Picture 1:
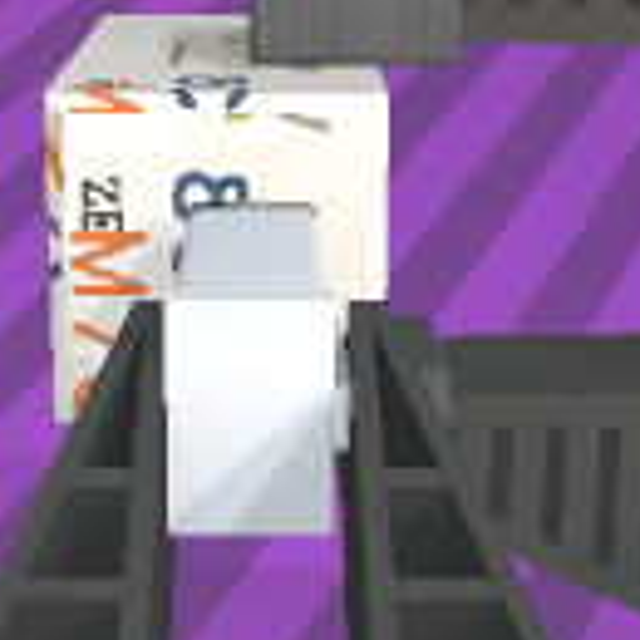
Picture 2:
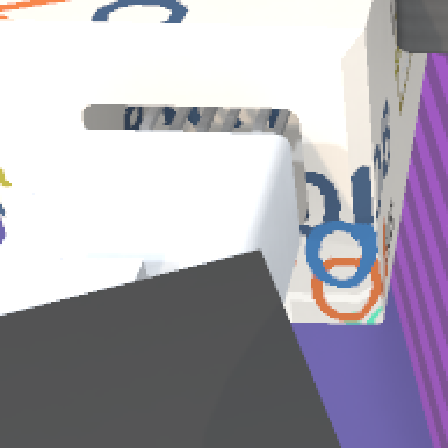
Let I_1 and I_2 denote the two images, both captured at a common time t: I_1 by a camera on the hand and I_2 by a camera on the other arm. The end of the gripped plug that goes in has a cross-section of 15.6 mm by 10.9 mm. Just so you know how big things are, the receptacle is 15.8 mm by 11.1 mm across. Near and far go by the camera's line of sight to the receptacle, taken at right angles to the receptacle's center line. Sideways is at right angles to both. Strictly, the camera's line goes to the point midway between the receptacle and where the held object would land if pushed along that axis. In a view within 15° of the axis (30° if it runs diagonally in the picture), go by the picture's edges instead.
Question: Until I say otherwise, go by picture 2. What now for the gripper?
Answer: It's lined up and straight, so guide it straight in.
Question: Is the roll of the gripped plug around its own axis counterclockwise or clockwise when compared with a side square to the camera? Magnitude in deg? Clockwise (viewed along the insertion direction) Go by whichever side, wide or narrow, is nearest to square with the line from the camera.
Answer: 25 deg counterclockwise
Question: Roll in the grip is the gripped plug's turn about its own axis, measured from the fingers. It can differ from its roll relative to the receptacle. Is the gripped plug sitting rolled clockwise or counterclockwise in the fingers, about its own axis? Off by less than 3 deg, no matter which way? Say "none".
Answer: none
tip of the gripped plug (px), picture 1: (252, 298)
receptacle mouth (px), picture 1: (251, 290)
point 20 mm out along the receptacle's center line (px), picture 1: (250, 363)
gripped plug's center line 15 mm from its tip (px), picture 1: (251, 353)
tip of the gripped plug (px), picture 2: (189, 189)
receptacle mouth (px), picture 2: (198, 167)
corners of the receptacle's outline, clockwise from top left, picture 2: (78, 103), (298, 109), (310, 226), (105, 221)
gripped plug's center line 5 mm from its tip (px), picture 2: (167, 238)
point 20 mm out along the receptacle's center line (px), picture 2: (99, 394)
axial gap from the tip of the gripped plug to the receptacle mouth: 2 mm
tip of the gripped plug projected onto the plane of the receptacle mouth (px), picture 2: (199, 166)
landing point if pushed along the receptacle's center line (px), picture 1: (252, 290)
